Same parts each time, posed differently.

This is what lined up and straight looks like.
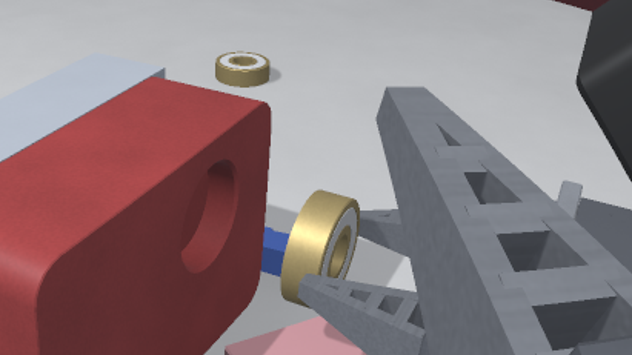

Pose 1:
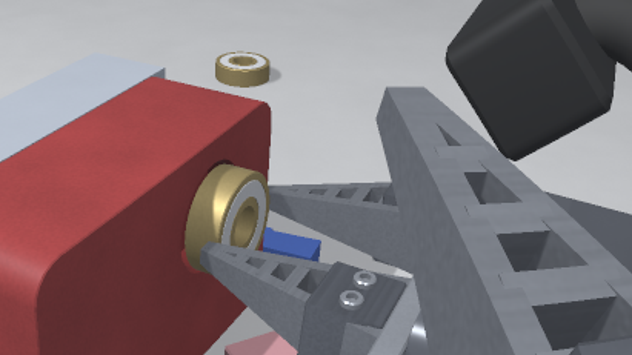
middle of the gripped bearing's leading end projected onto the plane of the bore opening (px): [211, 216]

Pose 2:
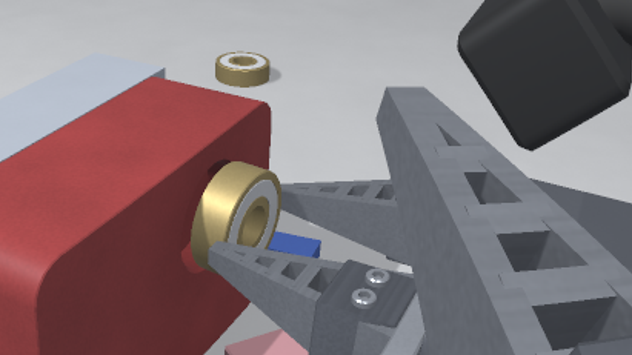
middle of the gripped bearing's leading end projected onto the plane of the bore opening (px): [206, 210]

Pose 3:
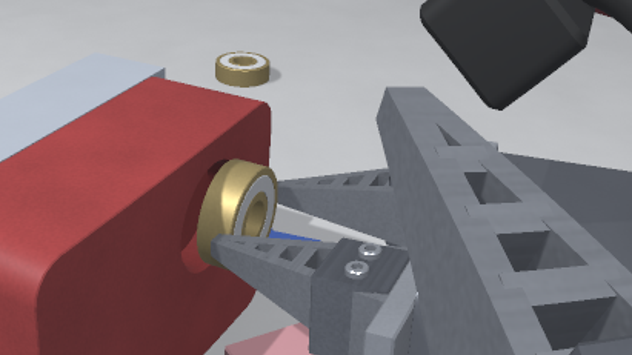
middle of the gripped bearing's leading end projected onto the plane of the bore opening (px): [218, 210]

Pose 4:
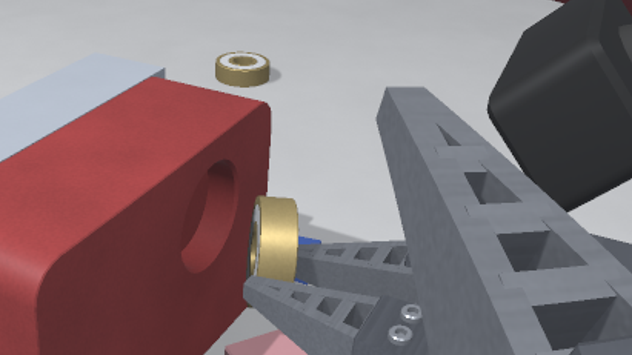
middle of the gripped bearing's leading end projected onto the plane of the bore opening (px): [205, 236]

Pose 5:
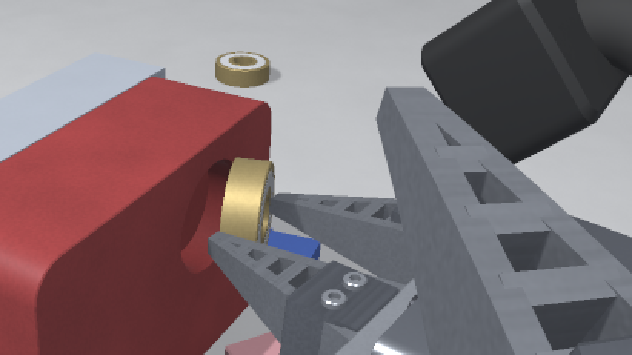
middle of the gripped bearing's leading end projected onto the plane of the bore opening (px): [212, 207]

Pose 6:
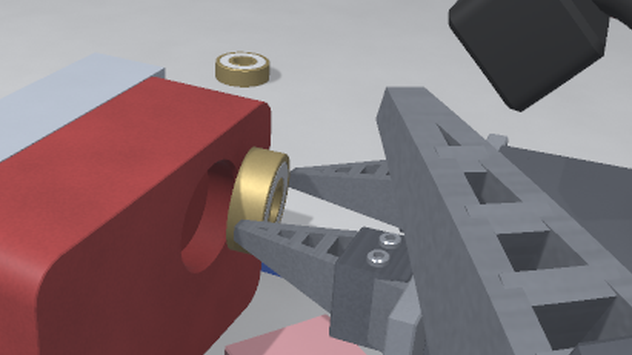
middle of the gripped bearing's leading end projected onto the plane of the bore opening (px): [235, 196]

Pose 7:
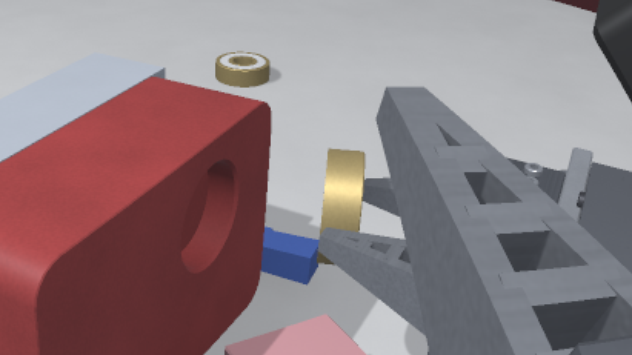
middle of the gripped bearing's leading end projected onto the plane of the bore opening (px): [225, 178]
